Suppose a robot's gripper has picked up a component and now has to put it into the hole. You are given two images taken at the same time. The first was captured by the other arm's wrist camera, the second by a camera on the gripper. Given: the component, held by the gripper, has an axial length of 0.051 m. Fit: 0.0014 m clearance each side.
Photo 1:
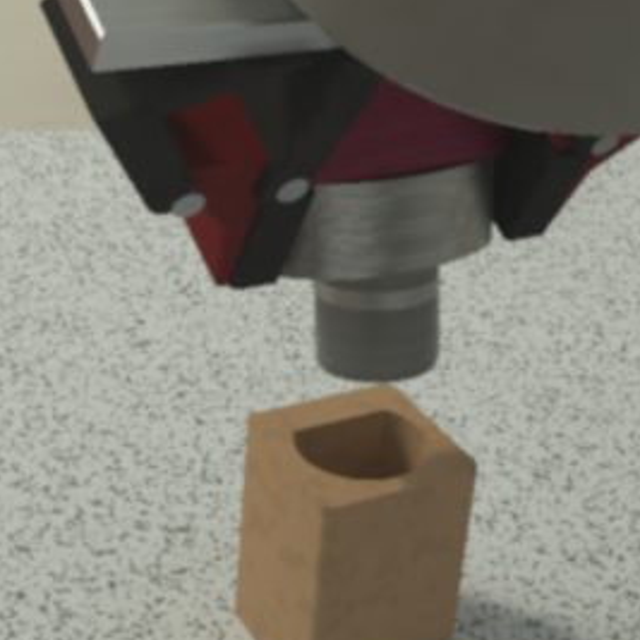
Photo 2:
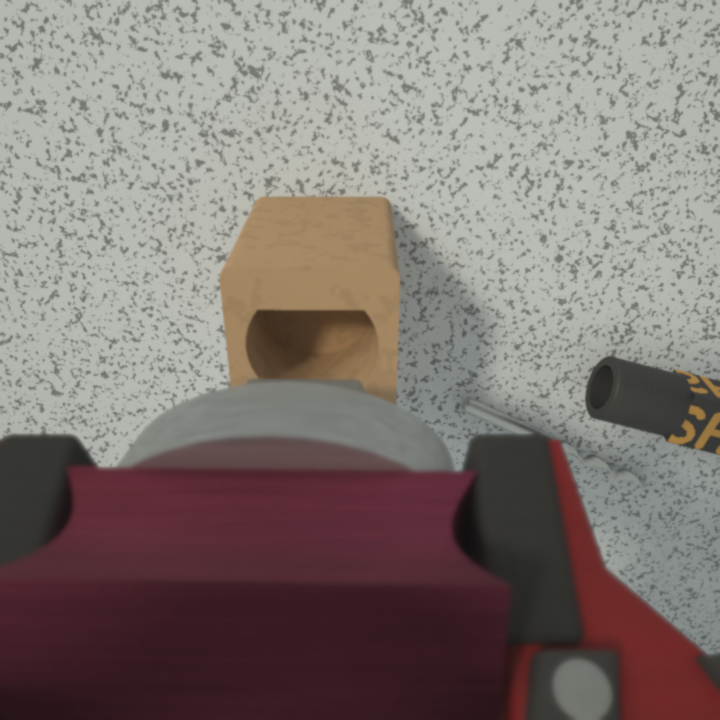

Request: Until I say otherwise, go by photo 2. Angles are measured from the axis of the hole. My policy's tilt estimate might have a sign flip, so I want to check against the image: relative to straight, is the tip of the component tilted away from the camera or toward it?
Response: The tip is tilted away from the camera.

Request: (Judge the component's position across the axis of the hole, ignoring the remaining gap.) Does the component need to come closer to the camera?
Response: Yes.

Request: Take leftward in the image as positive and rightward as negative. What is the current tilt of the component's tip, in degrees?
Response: -2°
